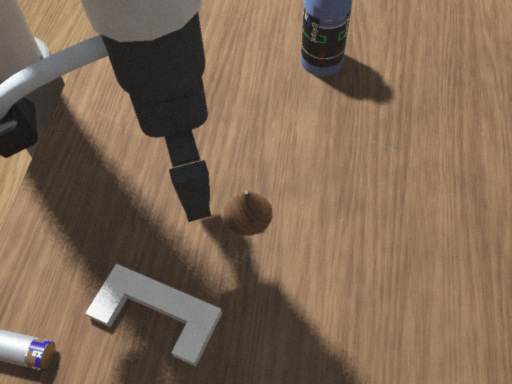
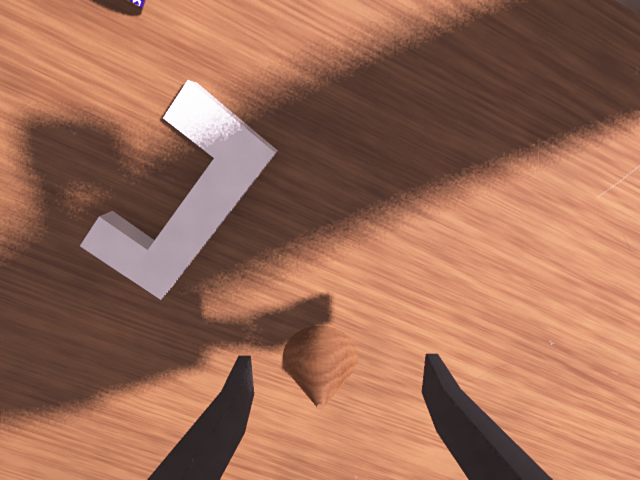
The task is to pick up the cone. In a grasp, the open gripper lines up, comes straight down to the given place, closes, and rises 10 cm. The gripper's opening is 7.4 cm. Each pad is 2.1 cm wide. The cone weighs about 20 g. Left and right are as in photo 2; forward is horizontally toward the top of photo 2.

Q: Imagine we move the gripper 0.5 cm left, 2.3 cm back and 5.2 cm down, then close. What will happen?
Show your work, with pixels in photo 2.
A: Open fingertips: (262, 346) and (385, 344)
Their height above the table: 2.5 cm
Way in: clear.
Between the pads: nothing. They close 0.5 cm to the side of it.
Answer: The fingers miss it, and close on air.
